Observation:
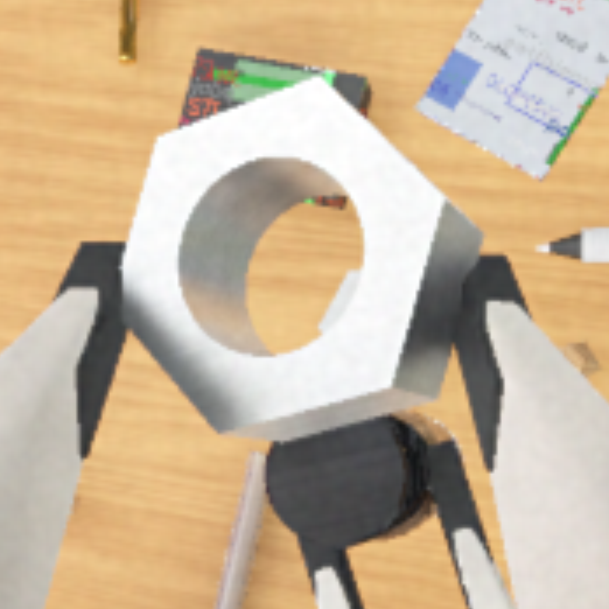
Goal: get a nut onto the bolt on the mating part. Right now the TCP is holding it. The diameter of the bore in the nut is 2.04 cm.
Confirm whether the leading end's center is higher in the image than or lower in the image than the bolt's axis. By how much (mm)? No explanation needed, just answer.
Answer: 22 mm higher

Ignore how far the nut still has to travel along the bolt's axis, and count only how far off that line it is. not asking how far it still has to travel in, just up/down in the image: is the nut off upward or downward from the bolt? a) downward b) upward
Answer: b

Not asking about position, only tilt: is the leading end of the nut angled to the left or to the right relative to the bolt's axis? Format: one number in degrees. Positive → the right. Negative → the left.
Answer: 12

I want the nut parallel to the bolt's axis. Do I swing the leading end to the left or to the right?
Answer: left

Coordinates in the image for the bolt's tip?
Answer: (334, 474)

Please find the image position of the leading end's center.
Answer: (328, 283)

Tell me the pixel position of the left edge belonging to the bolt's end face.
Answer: (267, 474)

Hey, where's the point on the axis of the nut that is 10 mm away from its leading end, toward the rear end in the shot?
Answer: (294, 267)

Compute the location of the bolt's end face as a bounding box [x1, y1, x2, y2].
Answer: [267, 406, 403, 543]

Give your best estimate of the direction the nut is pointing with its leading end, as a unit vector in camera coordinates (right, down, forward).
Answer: [0.38, 0.12, 0.92]

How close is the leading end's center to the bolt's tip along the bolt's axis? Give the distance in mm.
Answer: Hard to tell when looking along the axis: about 21 to 37 mm. A side view would help.

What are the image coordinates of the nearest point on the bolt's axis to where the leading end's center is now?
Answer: (300, 477)

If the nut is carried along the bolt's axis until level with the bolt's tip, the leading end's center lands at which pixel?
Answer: (357, 309)
